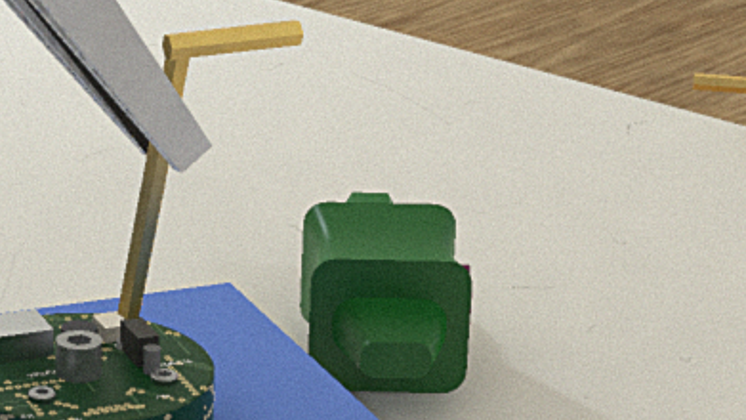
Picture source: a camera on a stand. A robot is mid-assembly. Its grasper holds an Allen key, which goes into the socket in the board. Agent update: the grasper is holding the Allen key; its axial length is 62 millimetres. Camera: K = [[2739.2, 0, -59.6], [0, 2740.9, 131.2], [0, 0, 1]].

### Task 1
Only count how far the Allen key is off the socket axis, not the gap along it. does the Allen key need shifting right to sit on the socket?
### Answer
no
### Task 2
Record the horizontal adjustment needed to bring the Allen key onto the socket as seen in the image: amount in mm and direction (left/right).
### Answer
9 mm left
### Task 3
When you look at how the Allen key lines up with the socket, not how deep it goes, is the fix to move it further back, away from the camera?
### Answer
No
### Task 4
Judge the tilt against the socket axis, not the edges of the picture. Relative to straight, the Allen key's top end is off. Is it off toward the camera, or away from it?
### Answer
toward
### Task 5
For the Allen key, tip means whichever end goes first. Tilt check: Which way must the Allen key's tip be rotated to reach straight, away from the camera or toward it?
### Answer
The tip must be rotated 20° toward the camera.
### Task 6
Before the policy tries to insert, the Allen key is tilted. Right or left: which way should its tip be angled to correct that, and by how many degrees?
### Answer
Right, 7 degrees
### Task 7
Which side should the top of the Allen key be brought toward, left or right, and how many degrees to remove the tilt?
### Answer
Left, 7°
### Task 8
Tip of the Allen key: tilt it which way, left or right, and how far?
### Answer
7° to the right
